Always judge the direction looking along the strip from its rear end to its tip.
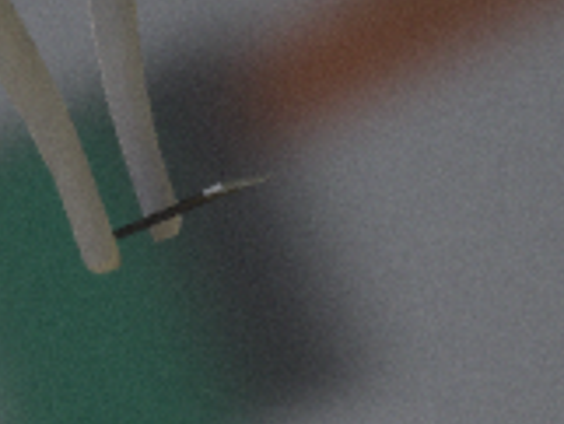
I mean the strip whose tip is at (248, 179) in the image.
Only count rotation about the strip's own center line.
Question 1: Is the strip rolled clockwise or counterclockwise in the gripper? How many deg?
counterclockwise, 10 degrees
